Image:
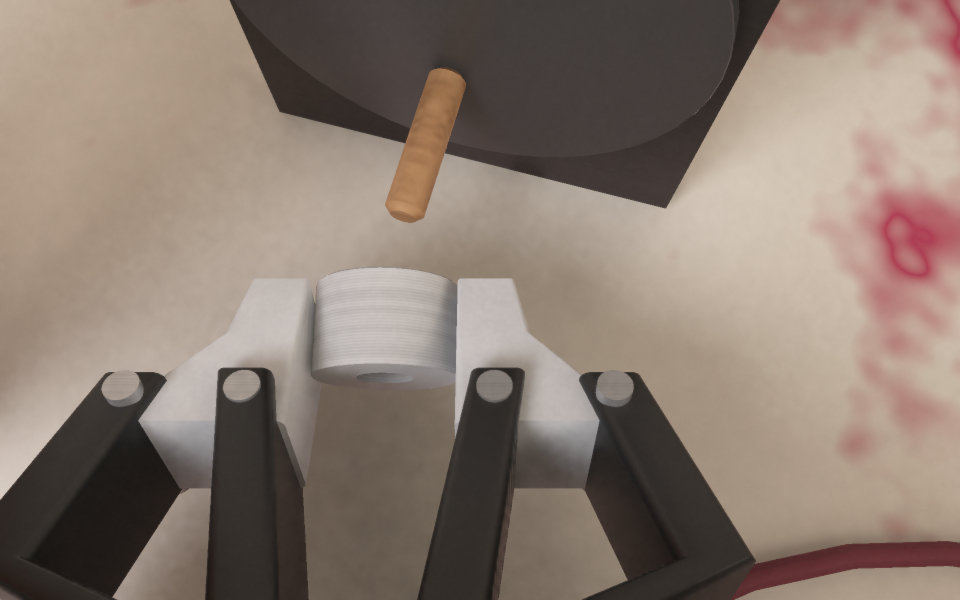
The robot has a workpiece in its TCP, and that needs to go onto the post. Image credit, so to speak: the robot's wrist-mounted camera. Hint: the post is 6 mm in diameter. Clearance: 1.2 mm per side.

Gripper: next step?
Swing the workpiece's back end 15.3 degrees to the left, pivoting on its leading end. Shift the workpiece 1 mm to the left and 8 mm nearer to the camera. Then push it straight on.
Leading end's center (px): (388, 288)
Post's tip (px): (402, 216)
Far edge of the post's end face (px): (401, 221)
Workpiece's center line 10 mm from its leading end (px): (386, 352)
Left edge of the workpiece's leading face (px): (316, 283)
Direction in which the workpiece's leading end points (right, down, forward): [0.00, -0.96, 0.27]
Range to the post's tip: 12.0 cm
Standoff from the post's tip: 9 mm
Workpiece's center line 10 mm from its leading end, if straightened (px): (368, 349)
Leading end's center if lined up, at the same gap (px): (384, 271)
